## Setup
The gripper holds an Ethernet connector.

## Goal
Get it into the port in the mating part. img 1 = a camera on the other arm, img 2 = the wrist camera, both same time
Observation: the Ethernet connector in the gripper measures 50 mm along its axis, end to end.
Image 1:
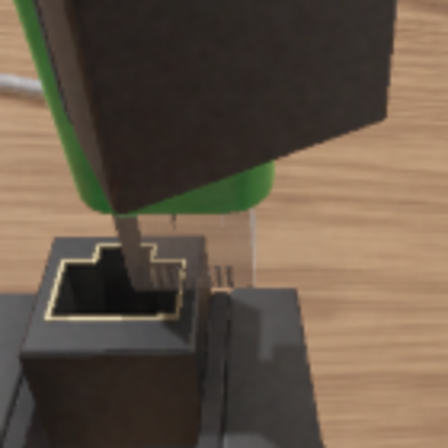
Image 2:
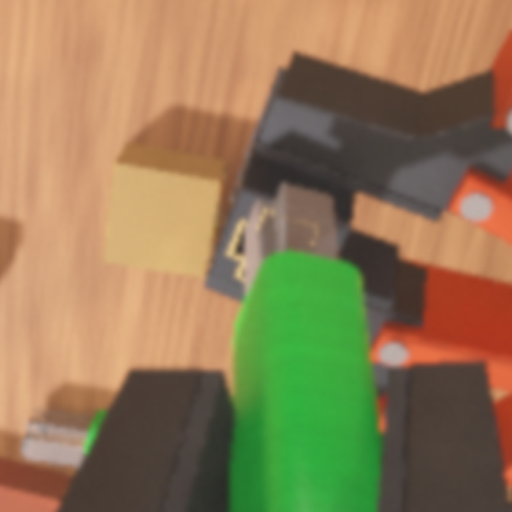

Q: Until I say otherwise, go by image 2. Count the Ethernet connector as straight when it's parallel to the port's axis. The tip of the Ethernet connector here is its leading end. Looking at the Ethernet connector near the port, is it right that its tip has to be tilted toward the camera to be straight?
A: No

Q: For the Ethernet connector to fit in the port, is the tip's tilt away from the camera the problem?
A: No

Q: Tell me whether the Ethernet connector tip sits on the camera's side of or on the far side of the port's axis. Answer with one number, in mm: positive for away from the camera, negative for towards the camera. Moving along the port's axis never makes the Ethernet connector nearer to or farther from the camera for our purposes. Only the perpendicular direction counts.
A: -8.1

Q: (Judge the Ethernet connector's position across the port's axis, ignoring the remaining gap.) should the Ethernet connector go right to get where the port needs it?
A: no

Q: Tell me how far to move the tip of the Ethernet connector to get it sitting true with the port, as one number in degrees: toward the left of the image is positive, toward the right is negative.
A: -10°

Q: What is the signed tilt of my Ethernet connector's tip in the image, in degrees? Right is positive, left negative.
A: -10°

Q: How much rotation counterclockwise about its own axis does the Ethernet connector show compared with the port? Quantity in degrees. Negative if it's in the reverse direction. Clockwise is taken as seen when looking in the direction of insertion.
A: 0
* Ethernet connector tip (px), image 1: (196, 261)
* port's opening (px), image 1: (118, 288)
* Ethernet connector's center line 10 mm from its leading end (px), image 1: (185, 197)
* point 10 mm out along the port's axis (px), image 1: (102, 216)
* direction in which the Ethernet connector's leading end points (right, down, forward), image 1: [0.01, 0.66, 0.75]
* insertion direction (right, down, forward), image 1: [0.01, 0.78, 0.63]
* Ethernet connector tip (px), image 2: (292, 222)
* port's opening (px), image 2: (278, 252)
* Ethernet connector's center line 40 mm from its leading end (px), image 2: (306, 480)
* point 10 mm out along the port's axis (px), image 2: (267, 299)
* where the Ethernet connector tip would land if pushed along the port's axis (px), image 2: (296, 207)
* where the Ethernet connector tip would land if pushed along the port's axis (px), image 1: (199, 285)

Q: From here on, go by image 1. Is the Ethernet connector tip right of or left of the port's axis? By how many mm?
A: right, 8.0 mm

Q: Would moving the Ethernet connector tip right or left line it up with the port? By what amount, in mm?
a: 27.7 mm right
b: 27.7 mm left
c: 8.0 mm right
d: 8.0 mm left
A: d

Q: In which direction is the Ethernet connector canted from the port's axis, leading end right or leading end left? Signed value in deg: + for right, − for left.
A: +2

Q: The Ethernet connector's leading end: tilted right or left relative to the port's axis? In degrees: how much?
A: right, 2°
